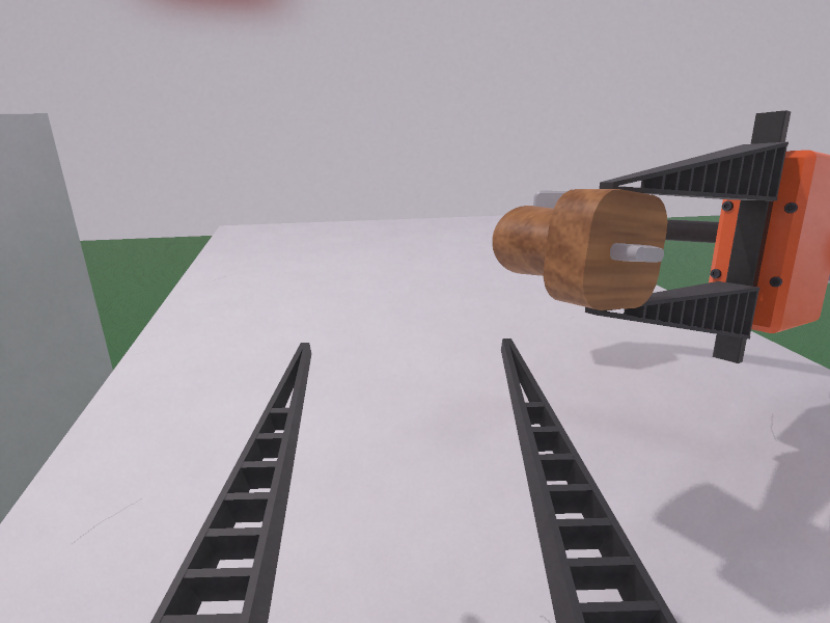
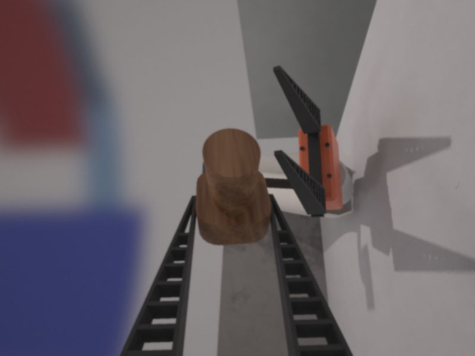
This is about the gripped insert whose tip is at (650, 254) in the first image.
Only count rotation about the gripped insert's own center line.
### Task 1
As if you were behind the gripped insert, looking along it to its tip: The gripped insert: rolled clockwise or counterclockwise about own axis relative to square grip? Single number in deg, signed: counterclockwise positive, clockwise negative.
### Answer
3
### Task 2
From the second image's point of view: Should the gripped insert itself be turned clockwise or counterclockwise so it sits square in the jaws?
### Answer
Clockwise
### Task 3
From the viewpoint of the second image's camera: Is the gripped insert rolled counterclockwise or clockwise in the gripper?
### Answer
Counterclockwise
